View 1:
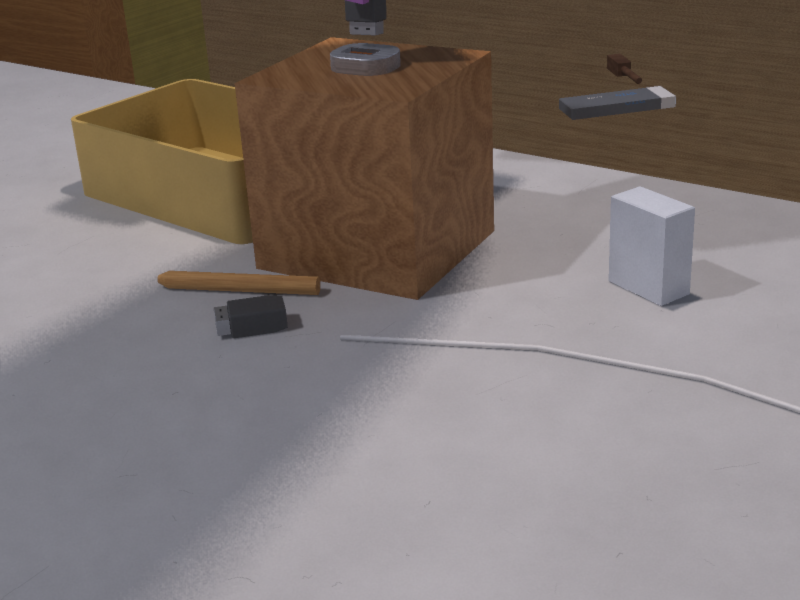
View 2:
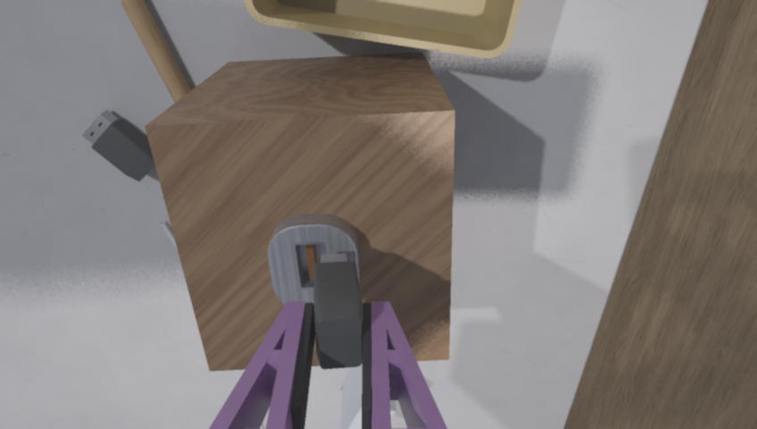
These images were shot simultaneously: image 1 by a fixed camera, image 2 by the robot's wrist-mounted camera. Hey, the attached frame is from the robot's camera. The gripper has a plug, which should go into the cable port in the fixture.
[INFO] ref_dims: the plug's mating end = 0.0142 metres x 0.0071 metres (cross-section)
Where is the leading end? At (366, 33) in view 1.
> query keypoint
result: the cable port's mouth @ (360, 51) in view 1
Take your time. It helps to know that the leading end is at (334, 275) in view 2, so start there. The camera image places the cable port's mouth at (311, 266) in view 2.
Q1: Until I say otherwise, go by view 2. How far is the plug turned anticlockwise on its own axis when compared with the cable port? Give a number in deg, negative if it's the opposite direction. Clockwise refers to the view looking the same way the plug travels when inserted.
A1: -4
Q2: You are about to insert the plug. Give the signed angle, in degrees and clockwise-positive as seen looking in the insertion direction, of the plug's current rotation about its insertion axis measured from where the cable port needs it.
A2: +4°
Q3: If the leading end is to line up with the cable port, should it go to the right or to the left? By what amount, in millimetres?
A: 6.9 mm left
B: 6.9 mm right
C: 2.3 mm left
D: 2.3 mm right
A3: A
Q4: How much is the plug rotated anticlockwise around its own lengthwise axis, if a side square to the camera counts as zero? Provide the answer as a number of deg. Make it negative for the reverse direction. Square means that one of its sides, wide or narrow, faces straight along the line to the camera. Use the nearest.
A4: -3
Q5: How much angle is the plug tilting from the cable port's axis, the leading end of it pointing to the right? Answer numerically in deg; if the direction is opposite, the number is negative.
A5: -6
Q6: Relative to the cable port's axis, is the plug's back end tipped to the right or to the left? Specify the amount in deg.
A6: 6° right
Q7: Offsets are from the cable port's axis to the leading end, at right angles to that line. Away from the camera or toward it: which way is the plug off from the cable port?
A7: toward
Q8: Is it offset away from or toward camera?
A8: Toward
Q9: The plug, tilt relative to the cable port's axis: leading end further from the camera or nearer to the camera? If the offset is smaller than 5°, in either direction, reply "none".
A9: none
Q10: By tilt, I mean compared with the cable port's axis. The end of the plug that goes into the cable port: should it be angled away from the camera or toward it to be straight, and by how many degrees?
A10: Toward the camera, 4°
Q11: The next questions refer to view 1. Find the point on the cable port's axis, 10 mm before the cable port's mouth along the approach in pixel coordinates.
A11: (359, 29)
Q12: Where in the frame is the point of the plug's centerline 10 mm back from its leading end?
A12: (365, 11)
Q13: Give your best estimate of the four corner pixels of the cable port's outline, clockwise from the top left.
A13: (342, 52), (350, 47), (379, 50), (370, 54)
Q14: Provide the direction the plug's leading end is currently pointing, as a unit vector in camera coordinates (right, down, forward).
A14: [0.03, 0.94, 0.34]
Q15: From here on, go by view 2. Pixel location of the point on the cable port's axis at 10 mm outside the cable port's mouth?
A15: (307, 285)
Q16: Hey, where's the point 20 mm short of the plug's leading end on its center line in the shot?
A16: (338, 317)
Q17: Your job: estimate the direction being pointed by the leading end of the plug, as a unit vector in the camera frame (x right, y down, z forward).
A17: [-0.13, -0.41, 0.90]
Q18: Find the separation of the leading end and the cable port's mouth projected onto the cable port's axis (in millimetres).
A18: 6.2
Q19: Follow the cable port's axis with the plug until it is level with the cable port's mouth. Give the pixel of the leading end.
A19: (335, 263)
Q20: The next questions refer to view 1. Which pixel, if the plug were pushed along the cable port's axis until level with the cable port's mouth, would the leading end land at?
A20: (367, 47)
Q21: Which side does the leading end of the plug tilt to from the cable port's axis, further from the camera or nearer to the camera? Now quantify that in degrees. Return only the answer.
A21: 7° nearer
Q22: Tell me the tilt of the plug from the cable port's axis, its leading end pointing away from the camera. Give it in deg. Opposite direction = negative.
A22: -7
